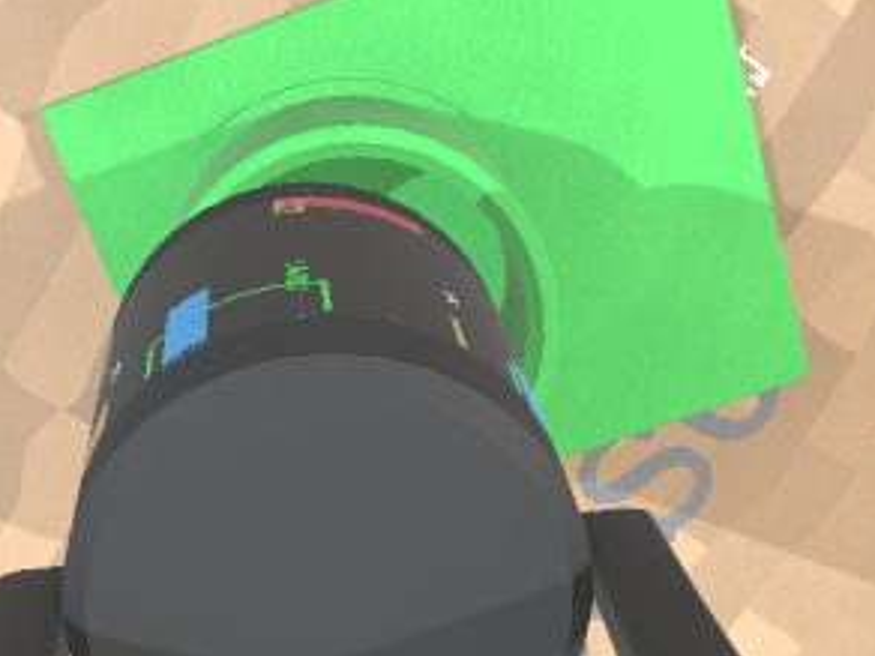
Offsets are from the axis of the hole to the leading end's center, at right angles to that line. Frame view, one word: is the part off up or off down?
up
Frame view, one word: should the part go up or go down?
down
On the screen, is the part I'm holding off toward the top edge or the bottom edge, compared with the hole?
top
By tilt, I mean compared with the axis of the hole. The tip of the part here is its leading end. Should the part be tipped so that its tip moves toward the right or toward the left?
Its tip should move toward the right.
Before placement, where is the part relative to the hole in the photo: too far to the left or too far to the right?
It's too far to the left.
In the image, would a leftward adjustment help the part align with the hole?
No
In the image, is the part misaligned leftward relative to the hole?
Yes
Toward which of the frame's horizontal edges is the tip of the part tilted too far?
Toward the top edge
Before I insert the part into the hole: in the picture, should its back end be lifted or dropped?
Lifted
